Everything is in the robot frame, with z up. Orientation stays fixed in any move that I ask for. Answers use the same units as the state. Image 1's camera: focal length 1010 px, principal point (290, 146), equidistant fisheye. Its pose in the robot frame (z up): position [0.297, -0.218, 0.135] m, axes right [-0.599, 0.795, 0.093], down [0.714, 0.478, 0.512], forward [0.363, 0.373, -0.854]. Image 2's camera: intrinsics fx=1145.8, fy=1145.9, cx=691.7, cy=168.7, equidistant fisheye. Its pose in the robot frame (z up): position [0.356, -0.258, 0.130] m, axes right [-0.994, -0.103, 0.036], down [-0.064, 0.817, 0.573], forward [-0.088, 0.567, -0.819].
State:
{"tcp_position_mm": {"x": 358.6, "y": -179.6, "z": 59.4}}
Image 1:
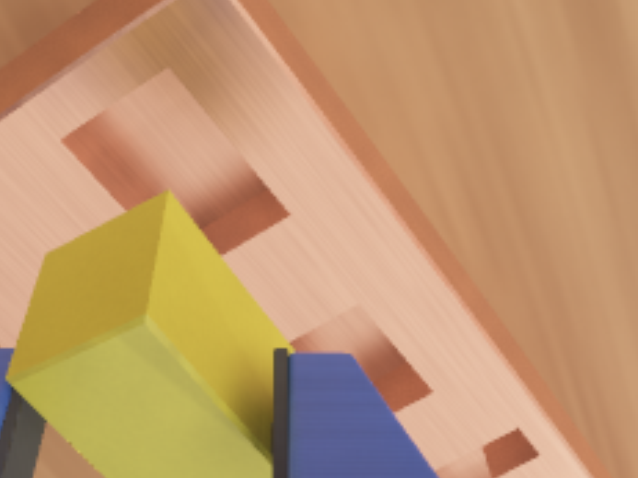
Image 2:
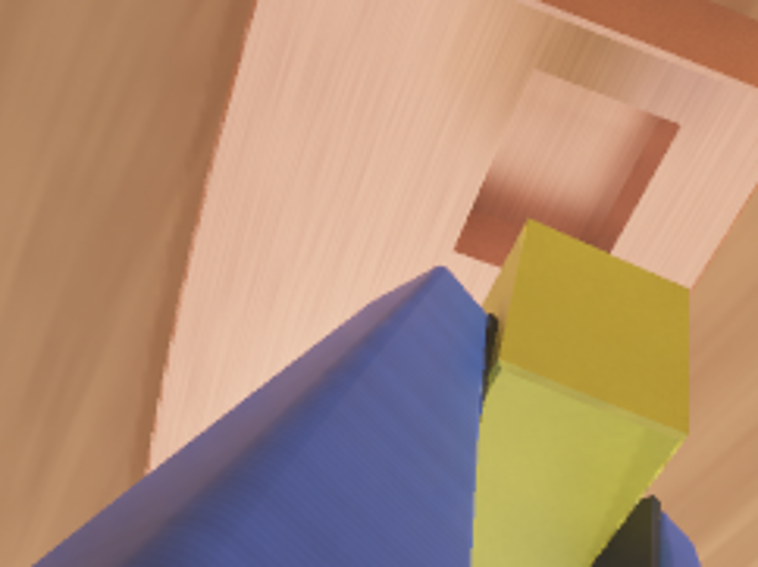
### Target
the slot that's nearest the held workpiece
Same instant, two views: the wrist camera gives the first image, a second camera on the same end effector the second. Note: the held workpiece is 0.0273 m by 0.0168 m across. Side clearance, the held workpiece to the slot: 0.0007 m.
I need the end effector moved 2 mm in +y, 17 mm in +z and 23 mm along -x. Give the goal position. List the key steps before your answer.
Now at {"x": 358.6, "y": -179.6, "z": 59.4}
Move by {"x": -23.0, "y": 2.0, "z": 17.0}
x: 358.6 - 23.0 = 335.6
y: -179.6 + 2.0 = -177.6
z: 59.4 + 17.0 = 76.4
So: {"x": 335.6, "y": -177.6, "z": 76.4}
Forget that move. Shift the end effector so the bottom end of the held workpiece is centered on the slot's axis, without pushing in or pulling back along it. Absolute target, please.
{"x": 359.0, "y": -179.1, "z": 59.4}
